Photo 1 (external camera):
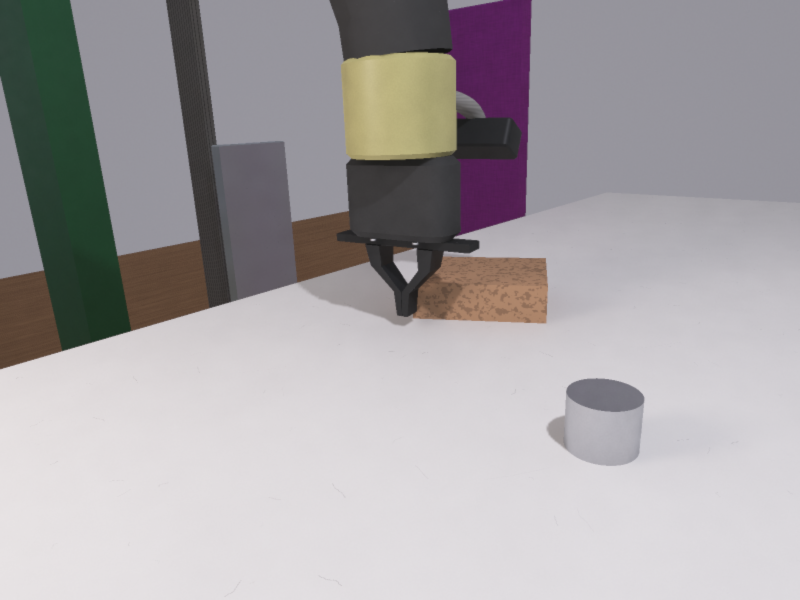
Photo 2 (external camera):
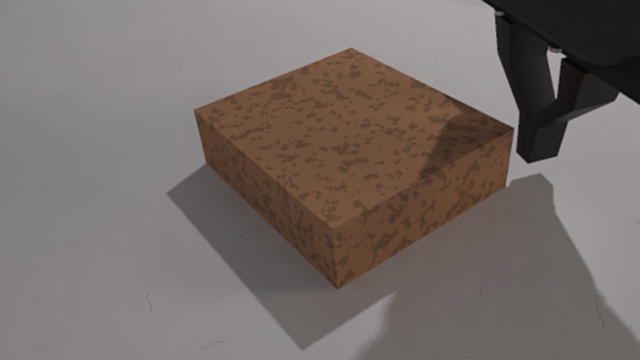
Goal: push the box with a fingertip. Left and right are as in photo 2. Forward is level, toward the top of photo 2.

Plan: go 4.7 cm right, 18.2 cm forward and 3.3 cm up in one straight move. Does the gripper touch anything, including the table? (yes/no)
no
